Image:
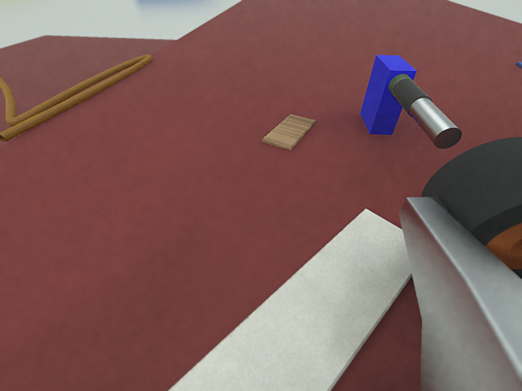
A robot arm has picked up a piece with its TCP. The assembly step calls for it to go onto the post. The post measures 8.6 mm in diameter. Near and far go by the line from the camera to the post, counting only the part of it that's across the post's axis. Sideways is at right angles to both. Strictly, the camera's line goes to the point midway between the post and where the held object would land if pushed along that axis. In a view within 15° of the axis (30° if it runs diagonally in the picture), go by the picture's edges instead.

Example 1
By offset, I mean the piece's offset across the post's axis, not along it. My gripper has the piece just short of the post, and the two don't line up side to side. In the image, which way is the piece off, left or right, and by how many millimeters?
Left, 1 mm

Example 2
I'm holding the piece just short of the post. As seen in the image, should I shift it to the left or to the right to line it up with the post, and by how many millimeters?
To the right, 1 mm
